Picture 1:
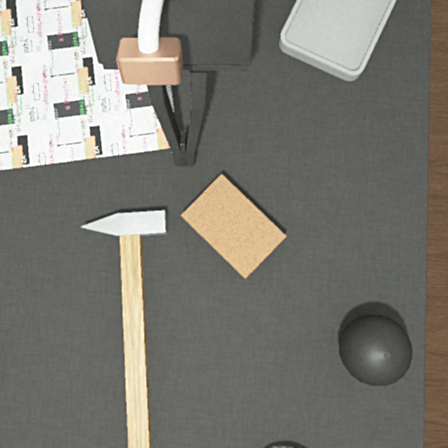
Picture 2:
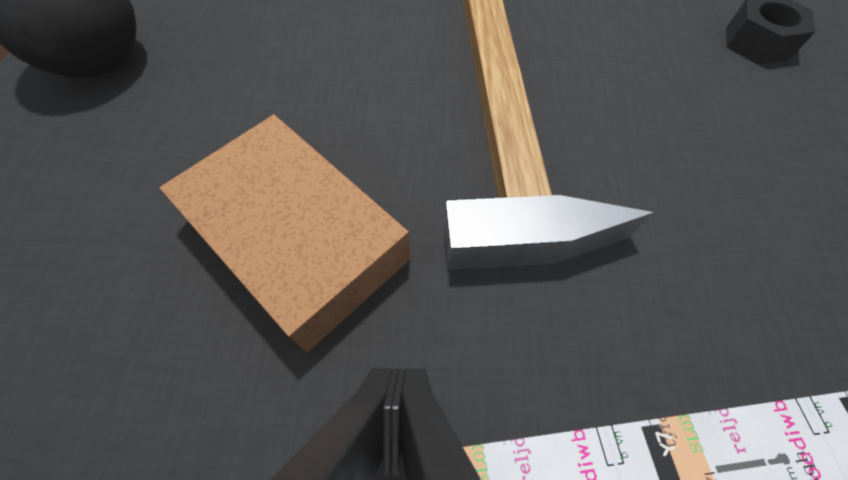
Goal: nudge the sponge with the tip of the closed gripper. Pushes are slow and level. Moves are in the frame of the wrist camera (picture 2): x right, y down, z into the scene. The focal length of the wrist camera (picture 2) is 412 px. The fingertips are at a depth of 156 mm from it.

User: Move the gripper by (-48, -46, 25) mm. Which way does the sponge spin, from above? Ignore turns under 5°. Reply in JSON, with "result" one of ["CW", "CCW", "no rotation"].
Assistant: {"result": "CW"}

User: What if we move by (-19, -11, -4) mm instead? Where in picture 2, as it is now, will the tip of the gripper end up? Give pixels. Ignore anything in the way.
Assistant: (347, 369)

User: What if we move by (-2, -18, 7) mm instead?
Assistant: (394, 344)

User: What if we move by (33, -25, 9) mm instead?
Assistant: (483, 325)
